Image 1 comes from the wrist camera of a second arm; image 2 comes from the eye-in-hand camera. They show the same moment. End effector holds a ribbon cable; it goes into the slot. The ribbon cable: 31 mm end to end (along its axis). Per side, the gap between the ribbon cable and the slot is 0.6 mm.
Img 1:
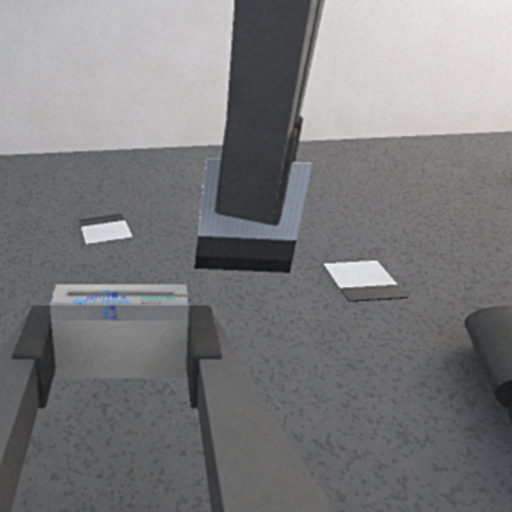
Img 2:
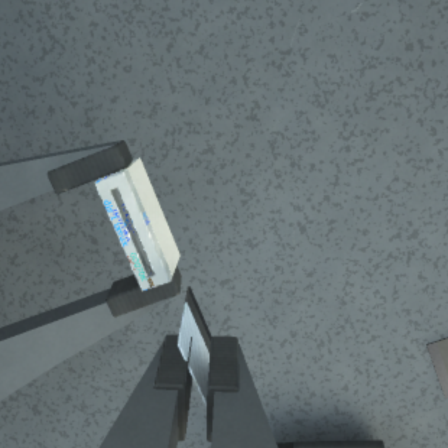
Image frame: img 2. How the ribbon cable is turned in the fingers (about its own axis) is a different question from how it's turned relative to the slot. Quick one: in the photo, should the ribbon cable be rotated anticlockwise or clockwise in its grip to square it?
It should be rotated clockwise in its grip.
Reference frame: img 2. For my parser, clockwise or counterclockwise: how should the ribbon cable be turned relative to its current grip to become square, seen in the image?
clockwise
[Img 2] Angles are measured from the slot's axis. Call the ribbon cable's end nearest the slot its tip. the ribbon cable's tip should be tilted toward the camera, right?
no
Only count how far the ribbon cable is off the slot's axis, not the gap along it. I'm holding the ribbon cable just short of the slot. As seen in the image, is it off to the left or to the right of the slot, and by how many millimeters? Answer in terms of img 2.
To the right, 28.4 mm
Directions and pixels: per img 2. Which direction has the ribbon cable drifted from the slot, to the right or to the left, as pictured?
It has drifted to the right.
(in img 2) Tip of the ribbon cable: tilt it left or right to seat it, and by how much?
Right by 2°
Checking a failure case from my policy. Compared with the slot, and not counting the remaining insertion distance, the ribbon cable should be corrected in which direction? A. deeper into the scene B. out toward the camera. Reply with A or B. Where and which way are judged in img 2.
B
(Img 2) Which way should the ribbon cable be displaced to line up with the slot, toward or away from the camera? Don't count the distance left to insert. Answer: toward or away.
toward
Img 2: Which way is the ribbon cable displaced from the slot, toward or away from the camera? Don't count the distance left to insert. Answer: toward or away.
away
